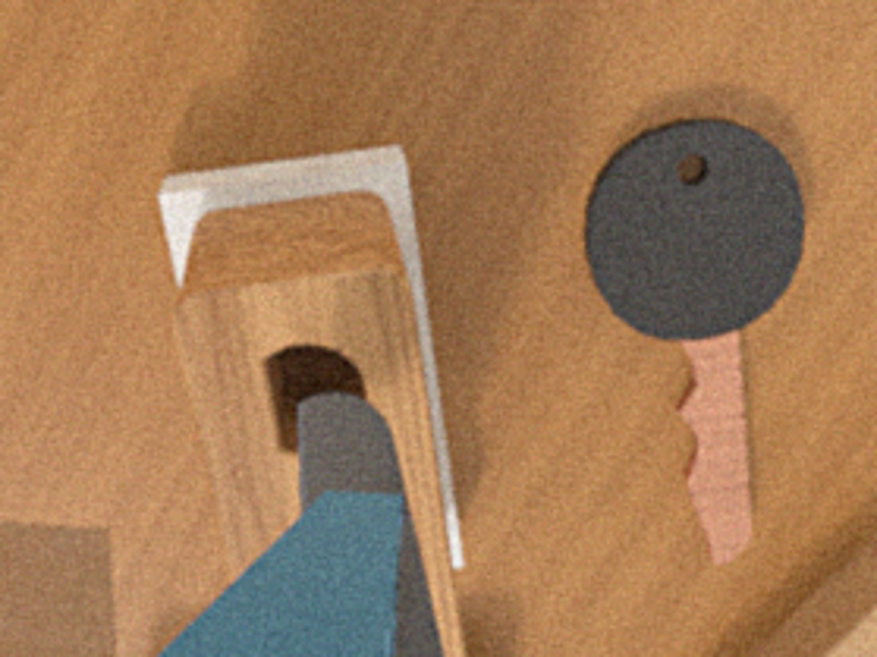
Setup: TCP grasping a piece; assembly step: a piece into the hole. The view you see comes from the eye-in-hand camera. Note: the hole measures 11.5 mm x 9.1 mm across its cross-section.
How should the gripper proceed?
Twist the piece 10 degrees counterclockwise, as seen from its back end. Shift the piece 2.2 mm left and 2.1 mm to the near side. Then slide it straight in.
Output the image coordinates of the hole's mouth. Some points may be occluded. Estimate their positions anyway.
x=307, y=401
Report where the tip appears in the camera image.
x=333, y=447
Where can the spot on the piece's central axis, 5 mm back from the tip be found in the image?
x=337, y=469
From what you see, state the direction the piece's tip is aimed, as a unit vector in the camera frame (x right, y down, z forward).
[-0.20, -0.41, 0.89]
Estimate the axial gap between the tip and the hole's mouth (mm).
6.8
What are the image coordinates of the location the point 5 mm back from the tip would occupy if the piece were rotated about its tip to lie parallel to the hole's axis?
x=335, y=469
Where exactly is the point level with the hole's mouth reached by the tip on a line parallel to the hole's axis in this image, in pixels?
x=331, y=419
